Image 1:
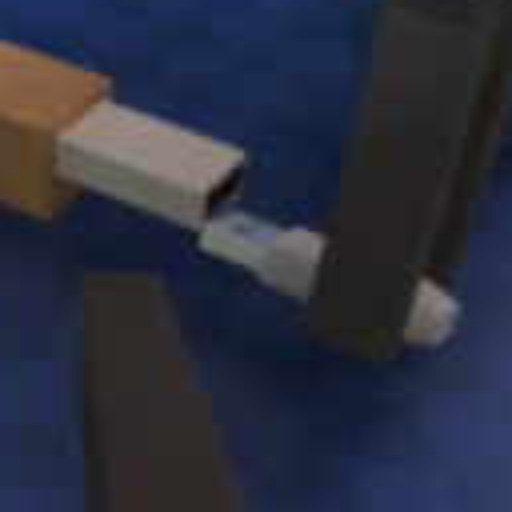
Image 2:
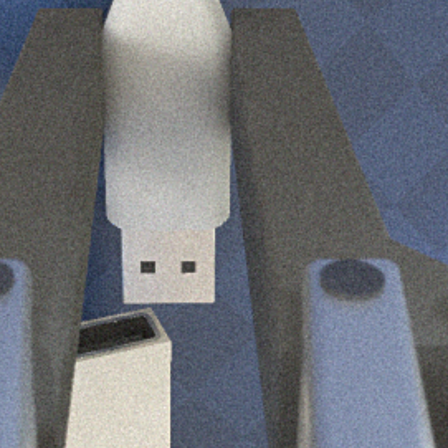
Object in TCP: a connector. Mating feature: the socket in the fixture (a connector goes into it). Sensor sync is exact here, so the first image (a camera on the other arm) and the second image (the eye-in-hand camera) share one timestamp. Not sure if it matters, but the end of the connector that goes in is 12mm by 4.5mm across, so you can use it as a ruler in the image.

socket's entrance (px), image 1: (223, 191)
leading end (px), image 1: (216, 227)
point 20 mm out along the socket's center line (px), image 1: (324, 232)
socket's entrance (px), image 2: (105, 336)
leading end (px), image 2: (168, 294)
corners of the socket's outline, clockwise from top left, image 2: (53, 334), (144, 315), (157, 337), (63, 358)
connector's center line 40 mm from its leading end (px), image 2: (166, 10)
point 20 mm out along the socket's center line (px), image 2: (101, 203)
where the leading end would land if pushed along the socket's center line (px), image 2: (168, 319)
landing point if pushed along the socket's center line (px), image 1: (196, 219)
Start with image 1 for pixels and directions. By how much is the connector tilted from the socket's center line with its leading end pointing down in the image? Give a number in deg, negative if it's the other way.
0
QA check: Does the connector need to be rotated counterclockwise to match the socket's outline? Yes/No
Yes
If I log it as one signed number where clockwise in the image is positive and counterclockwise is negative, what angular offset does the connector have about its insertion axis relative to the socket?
20°
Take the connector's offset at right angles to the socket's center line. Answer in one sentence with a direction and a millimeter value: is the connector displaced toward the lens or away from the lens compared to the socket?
It is displaced 6.6 mm toward the lens.
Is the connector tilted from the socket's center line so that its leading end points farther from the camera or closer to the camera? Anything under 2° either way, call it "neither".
neither
